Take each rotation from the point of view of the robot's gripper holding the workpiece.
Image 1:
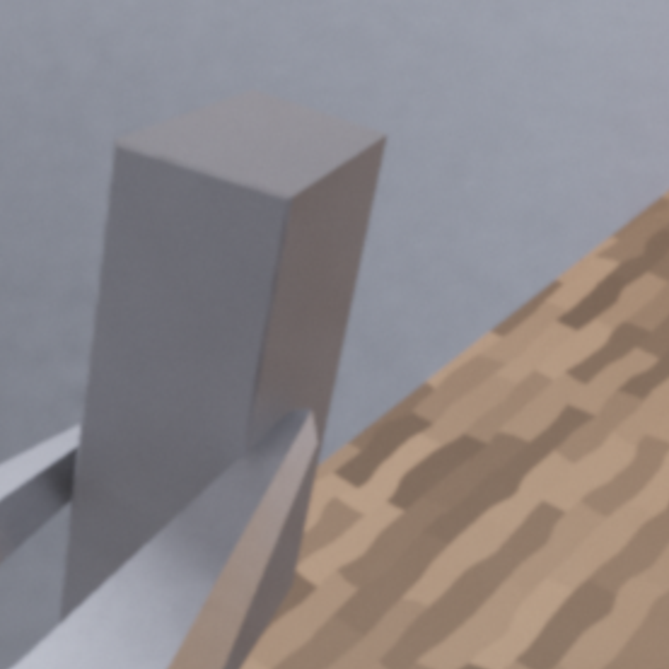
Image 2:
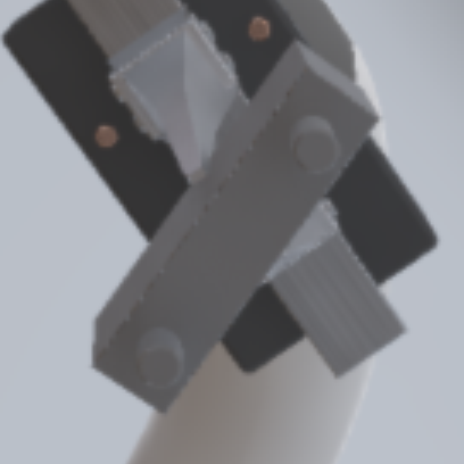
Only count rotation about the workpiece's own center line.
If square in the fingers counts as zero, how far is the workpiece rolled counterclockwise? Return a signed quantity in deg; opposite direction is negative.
-19
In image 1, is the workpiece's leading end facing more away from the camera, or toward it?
away
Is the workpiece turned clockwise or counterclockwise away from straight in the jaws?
clockwise
